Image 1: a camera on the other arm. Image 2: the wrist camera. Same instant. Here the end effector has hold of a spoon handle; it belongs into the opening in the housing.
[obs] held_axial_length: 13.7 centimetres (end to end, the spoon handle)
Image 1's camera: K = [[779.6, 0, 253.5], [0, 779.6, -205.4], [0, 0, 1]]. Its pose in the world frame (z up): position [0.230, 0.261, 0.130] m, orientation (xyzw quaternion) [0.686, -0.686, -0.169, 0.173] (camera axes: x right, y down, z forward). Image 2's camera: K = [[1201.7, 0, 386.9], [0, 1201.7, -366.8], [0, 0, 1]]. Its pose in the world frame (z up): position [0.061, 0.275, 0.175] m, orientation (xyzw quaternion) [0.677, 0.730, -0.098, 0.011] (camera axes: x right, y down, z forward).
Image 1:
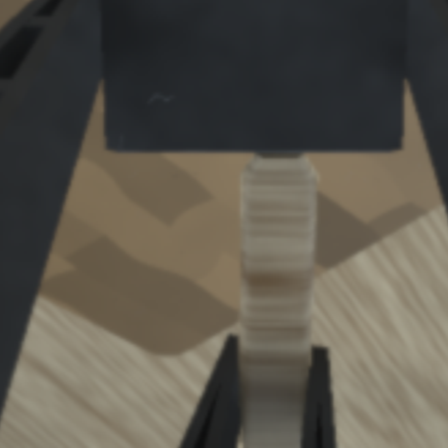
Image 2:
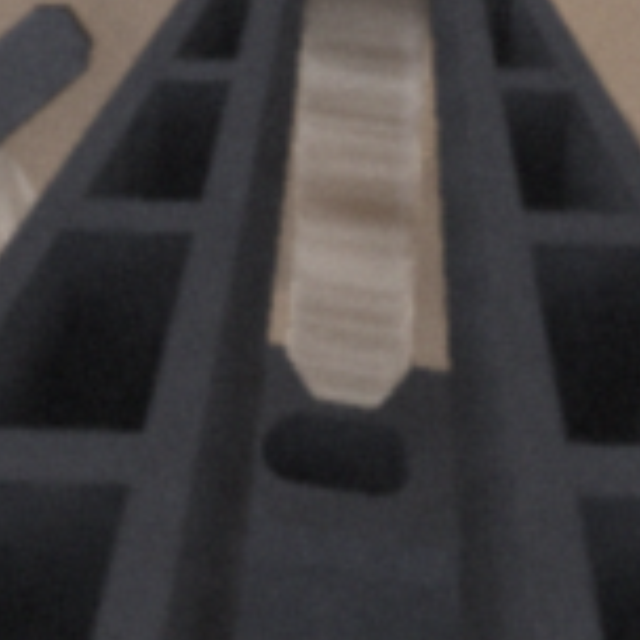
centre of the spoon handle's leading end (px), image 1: (279, 152)
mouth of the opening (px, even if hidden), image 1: (283, 120)
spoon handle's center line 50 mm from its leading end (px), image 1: (274, 407)
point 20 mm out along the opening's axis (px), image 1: (282, 236)
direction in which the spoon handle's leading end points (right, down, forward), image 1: [0.01, -0.98, -0.22]
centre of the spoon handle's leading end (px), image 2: (346, 392)
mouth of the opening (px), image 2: (338, 453)
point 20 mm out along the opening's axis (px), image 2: (342, 281)
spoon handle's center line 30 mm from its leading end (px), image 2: (361, 114)
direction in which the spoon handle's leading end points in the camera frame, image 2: [-0.05, 0.99, 0.15]
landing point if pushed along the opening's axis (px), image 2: (344, 443)
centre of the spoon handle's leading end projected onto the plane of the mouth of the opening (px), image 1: (279, 116)
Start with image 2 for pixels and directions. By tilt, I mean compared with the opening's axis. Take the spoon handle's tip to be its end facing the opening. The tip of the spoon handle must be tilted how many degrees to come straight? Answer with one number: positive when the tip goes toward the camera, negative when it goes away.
-3.6°
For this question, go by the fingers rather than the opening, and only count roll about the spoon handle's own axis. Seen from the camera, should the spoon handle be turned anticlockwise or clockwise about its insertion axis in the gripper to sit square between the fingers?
Anticlockwise
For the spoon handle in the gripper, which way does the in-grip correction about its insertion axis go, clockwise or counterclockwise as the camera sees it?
counterclockwise
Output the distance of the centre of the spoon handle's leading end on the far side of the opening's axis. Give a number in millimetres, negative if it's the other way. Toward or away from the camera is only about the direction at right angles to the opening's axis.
1
